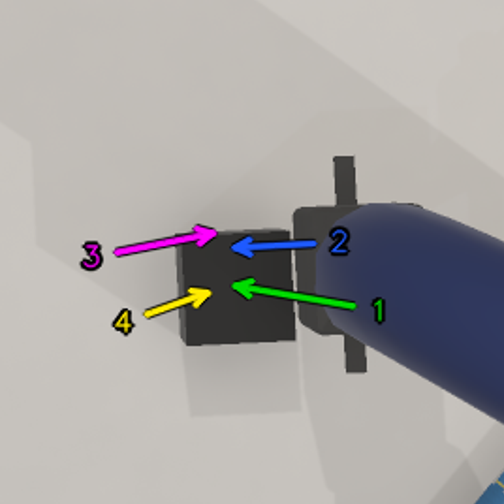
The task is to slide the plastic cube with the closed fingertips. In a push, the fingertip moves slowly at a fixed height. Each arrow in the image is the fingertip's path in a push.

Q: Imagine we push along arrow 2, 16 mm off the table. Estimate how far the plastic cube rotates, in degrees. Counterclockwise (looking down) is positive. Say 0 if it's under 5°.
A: 24
